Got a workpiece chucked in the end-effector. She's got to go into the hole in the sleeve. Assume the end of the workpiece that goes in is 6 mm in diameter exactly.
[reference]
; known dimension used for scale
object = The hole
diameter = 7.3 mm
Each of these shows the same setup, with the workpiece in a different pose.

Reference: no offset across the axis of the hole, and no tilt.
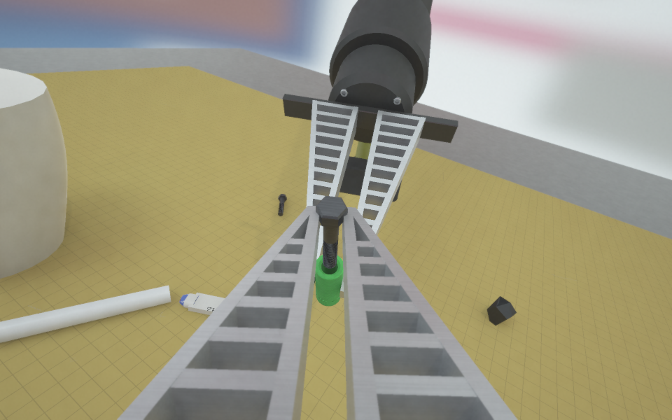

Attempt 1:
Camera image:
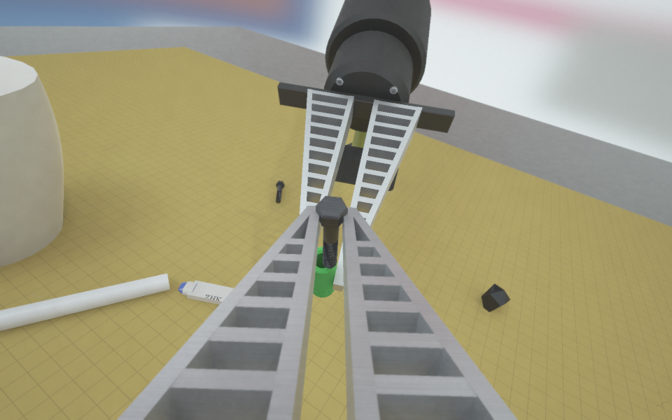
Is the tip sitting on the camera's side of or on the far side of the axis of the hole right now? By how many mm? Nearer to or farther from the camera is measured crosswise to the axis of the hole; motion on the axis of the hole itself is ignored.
Camera's side, 2.8 mm
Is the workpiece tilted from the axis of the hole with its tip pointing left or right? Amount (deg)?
0°
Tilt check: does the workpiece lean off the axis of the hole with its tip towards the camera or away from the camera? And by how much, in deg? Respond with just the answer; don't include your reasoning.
Towards, 3°
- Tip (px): (329, 262)
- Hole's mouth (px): (322, 259)
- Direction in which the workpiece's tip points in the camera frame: [-0.03, 0.61, 0.79]

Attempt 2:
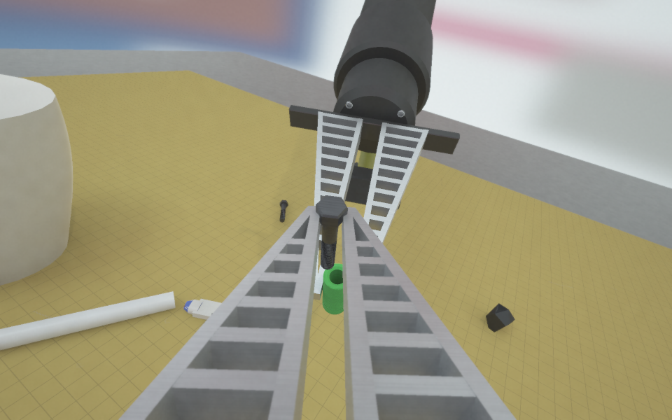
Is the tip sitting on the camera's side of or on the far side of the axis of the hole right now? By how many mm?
Far side, 0.5 mm
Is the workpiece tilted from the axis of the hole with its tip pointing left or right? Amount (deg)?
Left, 1°
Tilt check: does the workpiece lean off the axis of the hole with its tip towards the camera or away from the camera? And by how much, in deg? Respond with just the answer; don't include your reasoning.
Towards, 1°
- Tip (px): (327, 263)
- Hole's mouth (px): (337, 275)
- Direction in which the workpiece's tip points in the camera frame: [-0.06, 0.62, 0.78]

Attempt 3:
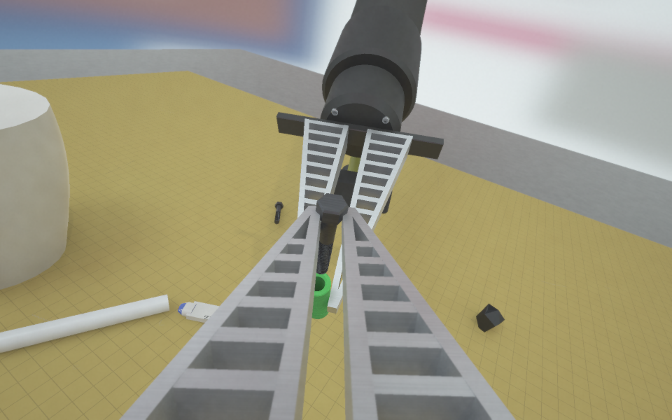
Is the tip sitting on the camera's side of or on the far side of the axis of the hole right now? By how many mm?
Camera's side, 1.5 mm
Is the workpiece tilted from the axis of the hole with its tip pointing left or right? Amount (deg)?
Left, 6°
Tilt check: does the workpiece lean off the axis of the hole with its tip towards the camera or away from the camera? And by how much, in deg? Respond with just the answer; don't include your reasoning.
Towards, 7°
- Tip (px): (320, 268)
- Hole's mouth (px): (317, 282)
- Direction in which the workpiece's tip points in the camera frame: [-0.14, 0.69, 0.71]

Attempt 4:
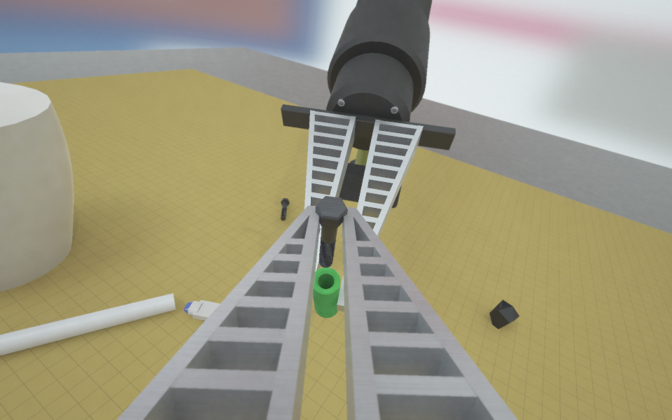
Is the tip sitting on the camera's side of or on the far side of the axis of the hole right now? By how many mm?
Far side, 4.5 mm
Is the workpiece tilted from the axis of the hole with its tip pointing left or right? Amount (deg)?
Left, 4°
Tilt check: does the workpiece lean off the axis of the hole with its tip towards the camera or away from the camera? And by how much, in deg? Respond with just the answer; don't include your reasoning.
0°
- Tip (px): (325, 261)
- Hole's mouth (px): (326, 280)
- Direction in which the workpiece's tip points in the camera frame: [-0.08, 0.60, 0.80]

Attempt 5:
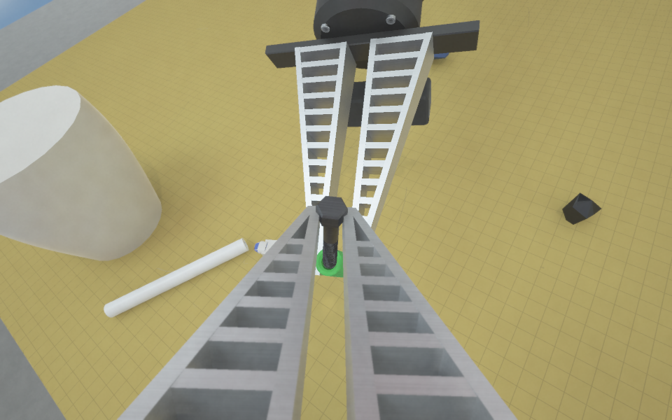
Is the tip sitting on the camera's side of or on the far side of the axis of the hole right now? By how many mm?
Camera's side, 4.0 mm
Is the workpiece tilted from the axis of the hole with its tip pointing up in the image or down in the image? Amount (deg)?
Down, 28°
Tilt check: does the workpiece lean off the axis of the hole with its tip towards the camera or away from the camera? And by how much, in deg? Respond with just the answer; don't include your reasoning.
Away, 15°
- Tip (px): (329, 262)
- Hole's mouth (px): (328, 261)
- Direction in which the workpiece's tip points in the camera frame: [-0.03, 0.61, 0.79]

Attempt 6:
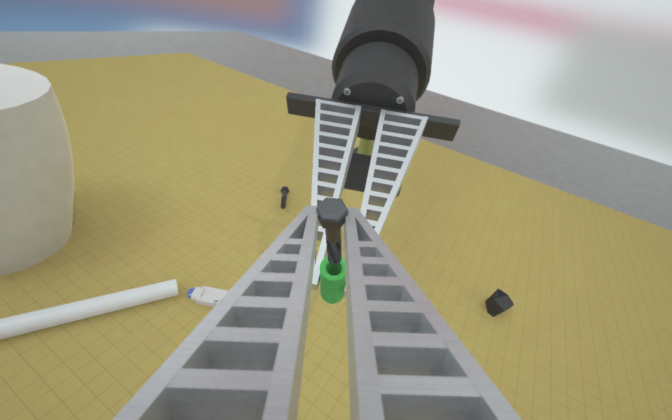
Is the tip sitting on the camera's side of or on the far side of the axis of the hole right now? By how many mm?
Far side, 0.1 mm
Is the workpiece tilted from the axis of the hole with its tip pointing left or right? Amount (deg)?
Right, 3°
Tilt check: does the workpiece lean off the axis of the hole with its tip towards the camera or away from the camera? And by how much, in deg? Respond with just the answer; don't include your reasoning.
Away, 2°
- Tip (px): (334, 258)
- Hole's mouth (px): (334, 266)
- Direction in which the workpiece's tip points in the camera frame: [0.02, 0.55, 0.83]

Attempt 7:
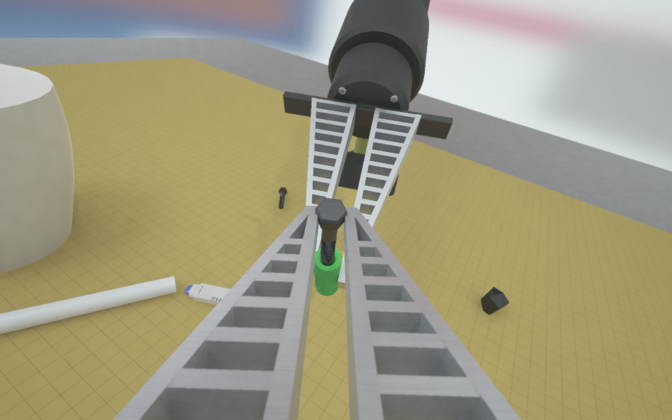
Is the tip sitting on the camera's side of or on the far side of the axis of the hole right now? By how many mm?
Camera's side, 4.1 mm
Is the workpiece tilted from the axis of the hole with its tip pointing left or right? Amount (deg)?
Left, 2°
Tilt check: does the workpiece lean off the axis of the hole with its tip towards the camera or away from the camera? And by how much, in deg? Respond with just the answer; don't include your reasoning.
Away, 4°
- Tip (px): (327, 257)
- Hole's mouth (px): (327, 257)
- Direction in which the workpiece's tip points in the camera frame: [-0.06, 0.53, 0.85]
